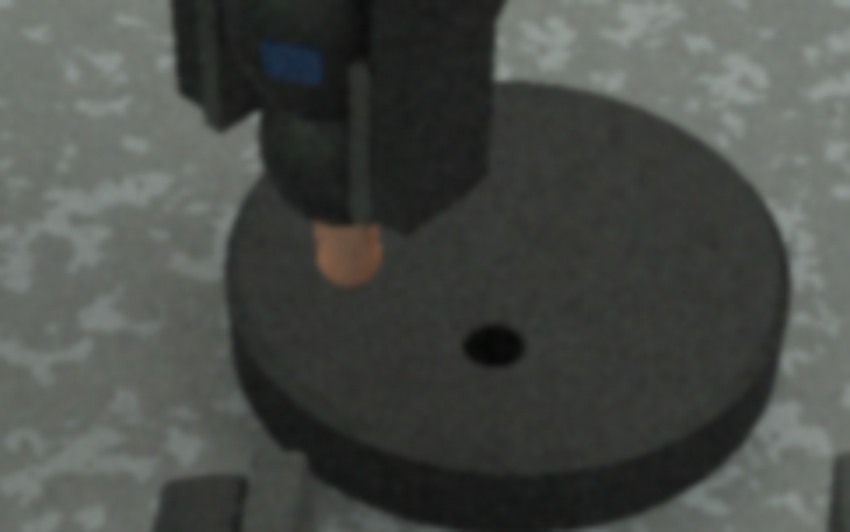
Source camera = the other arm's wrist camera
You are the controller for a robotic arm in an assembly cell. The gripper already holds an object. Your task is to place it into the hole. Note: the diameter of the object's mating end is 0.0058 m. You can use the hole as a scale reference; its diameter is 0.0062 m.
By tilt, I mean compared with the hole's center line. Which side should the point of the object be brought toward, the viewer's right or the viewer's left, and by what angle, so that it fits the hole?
The viewer's left, 3°
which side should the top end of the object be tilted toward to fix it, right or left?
right
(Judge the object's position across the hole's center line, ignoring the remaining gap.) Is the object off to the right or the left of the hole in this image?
The left
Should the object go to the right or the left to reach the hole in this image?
The right
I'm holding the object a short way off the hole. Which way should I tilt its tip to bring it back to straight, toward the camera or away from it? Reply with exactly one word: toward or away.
toward
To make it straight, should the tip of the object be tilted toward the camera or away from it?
The tip should be tilted 3° toward the camera.
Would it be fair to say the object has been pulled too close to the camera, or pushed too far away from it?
pulled
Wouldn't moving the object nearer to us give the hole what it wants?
No
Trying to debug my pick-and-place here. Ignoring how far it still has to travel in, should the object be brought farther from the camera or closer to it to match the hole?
Farther
